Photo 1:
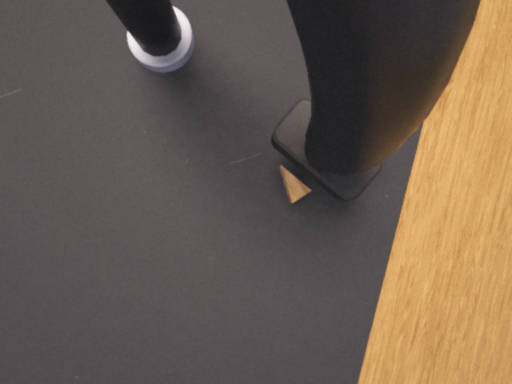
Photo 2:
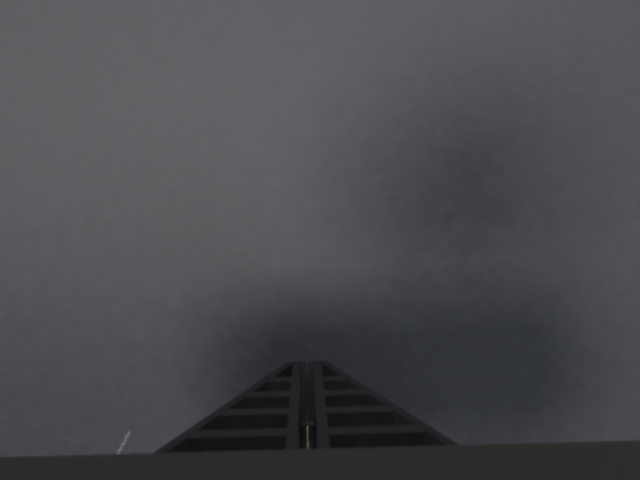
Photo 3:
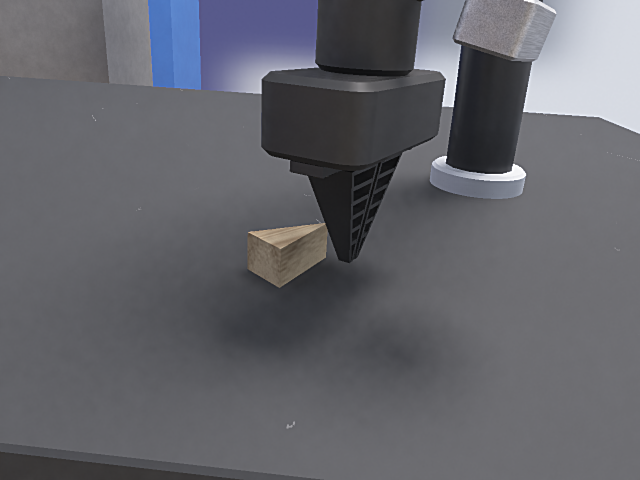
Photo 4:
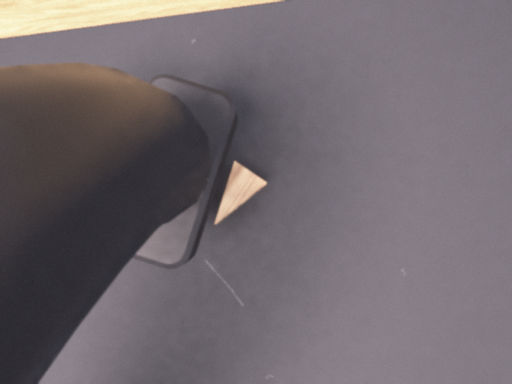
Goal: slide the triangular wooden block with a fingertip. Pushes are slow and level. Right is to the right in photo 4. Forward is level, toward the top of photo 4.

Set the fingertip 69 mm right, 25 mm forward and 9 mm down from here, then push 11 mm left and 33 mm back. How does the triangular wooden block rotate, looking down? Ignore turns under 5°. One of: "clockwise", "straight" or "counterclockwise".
clockwise
